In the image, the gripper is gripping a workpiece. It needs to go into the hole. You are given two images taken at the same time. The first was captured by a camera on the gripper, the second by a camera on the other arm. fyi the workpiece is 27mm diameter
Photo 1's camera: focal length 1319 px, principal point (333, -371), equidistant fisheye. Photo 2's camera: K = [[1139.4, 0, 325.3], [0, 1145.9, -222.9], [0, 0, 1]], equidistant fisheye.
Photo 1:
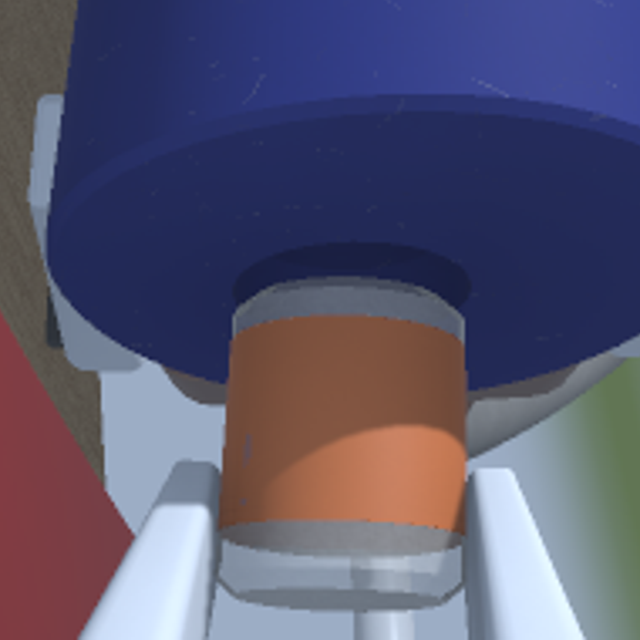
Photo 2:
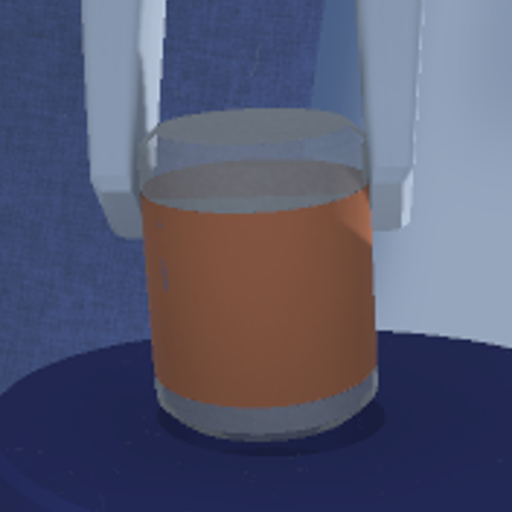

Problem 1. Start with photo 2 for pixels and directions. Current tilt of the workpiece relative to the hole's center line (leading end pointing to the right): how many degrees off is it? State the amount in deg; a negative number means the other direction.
3

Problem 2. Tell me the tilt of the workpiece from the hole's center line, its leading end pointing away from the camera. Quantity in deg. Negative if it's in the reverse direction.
5

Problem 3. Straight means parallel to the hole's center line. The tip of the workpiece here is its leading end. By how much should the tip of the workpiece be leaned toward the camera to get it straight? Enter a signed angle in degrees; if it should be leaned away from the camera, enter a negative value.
5°
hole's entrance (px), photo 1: (352, 294)
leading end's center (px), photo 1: (349, 309)
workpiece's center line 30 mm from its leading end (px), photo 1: (341, 553)
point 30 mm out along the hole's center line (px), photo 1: (358, 531)
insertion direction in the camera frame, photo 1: [-0.01, -0.59, 0.81]
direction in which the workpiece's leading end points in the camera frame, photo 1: [0.03, -0.66, 0.75]
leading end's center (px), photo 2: (268, 401)
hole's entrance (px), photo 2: (271, 415)
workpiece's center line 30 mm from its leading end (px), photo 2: (253, 171)
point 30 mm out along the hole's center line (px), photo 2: (270, 183)
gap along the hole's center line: 2 mm
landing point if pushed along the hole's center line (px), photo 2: (268, 415)
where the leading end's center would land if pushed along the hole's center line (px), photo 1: (348, 295)

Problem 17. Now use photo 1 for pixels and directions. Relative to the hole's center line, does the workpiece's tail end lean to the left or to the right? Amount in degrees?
left, 3 deg

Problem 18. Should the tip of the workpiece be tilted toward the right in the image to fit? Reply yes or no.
no
